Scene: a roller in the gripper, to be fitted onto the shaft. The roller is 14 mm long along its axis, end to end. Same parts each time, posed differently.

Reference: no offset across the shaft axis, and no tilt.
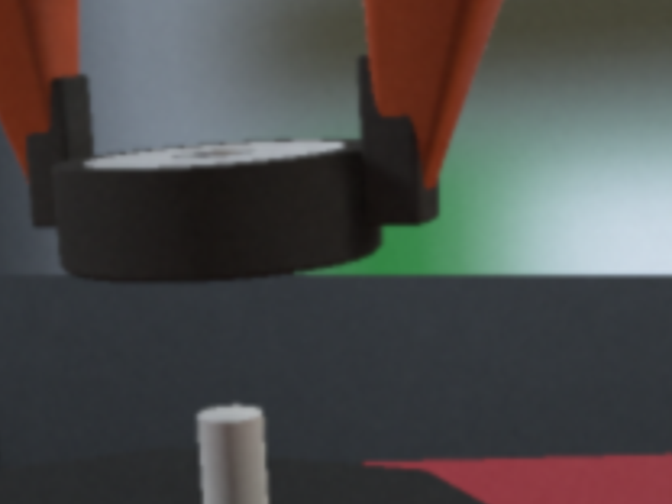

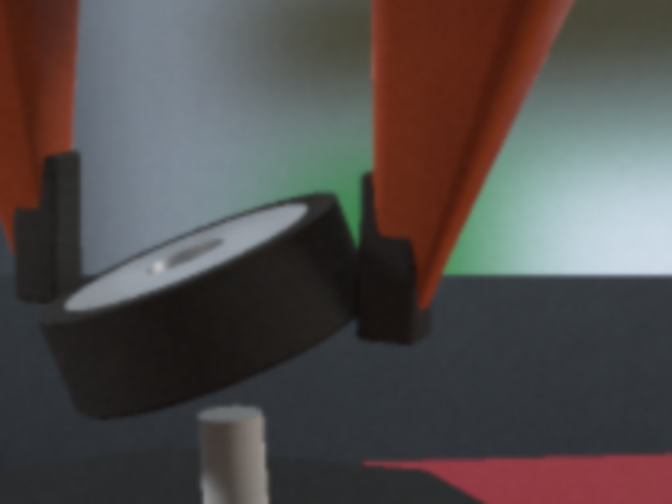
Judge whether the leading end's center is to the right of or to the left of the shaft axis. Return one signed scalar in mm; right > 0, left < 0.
-0.3
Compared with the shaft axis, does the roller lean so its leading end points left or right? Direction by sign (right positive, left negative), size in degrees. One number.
18
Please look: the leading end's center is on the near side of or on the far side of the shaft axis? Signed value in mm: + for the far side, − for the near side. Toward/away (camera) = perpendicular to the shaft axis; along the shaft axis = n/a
-1.7
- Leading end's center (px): (223, 351)

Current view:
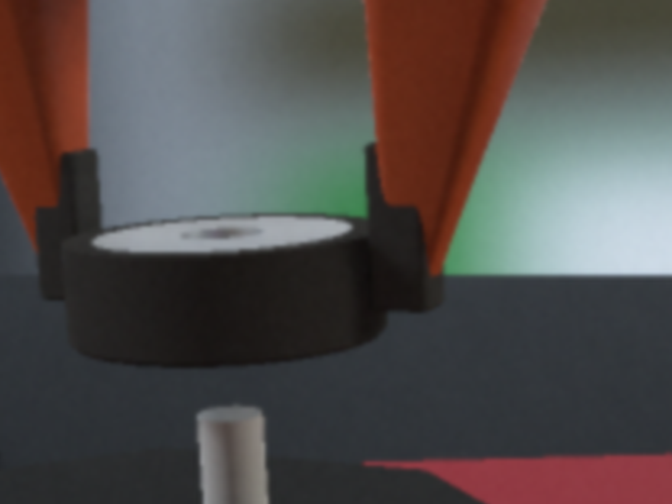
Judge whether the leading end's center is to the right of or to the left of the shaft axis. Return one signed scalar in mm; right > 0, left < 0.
0.2
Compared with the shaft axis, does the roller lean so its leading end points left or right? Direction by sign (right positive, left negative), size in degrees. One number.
-1
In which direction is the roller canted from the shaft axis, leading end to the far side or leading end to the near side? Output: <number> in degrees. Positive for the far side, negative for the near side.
0
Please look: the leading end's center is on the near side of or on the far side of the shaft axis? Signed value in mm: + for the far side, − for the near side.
0.4
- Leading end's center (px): (226, 335)

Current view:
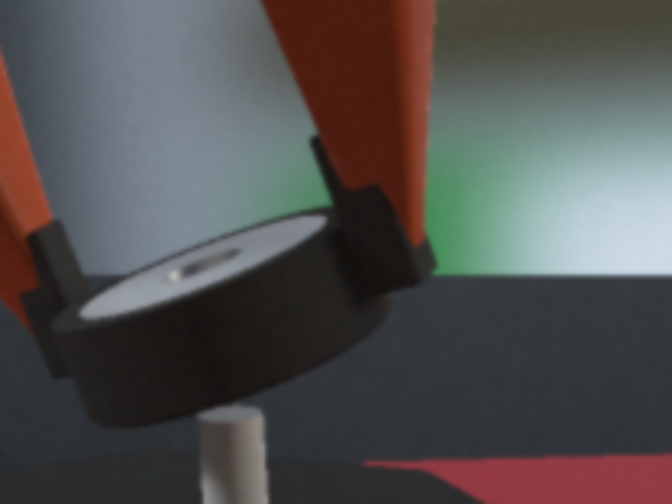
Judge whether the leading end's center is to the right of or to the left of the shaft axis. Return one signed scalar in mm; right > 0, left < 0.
1.7
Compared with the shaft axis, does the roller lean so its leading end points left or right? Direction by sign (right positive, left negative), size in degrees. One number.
17
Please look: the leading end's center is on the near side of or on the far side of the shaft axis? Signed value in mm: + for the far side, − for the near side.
-4.1
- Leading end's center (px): (239, 362)

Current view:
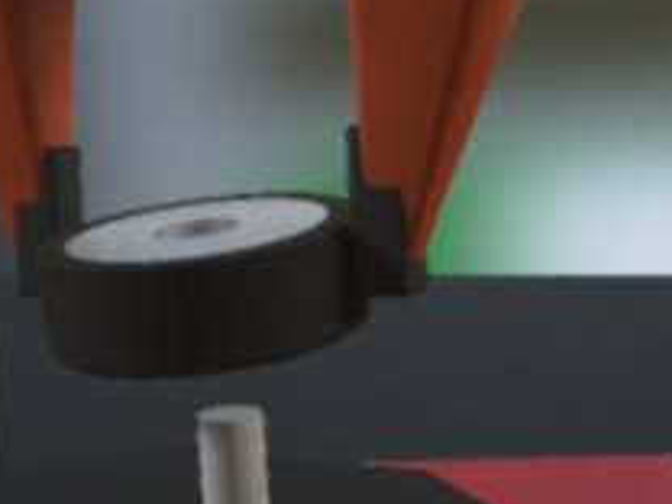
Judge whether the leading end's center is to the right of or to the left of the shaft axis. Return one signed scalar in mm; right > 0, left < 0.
-2.1
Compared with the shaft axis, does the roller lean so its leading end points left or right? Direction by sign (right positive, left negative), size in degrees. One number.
4
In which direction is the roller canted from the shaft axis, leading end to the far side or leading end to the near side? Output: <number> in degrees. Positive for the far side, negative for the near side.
4
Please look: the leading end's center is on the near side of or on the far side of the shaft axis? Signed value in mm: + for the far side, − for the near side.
-3.4
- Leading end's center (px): (208, 330)

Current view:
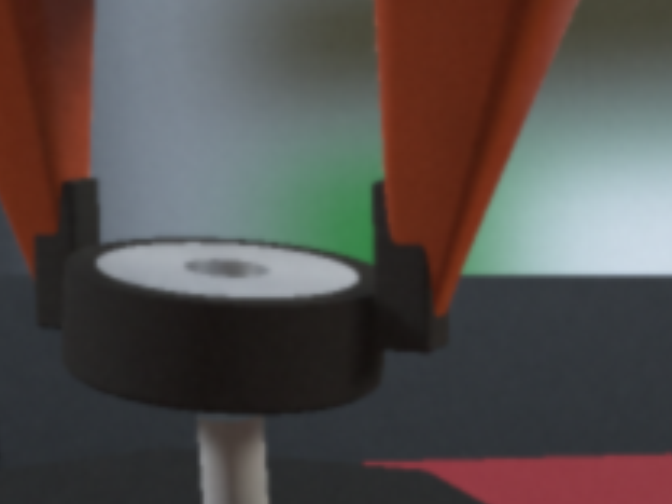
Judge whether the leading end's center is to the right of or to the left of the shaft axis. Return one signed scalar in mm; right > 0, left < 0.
-1.0
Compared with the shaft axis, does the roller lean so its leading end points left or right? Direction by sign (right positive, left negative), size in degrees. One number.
-7
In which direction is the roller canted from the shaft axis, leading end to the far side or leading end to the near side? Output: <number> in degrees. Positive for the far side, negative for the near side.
3
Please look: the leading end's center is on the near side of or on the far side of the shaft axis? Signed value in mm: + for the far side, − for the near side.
-1.7
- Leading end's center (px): (220, 369)

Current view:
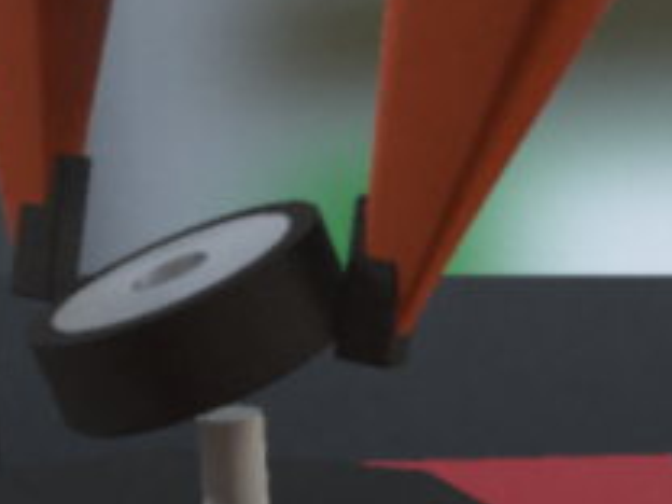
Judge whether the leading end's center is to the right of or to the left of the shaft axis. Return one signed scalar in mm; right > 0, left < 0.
-2.3
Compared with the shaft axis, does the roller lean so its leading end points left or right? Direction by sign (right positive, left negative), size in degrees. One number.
19
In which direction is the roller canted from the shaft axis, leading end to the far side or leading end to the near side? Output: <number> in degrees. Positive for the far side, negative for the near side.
6
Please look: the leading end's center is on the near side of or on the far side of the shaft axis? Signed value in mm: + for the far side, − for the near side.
0.8
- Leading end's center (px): (210, 361)
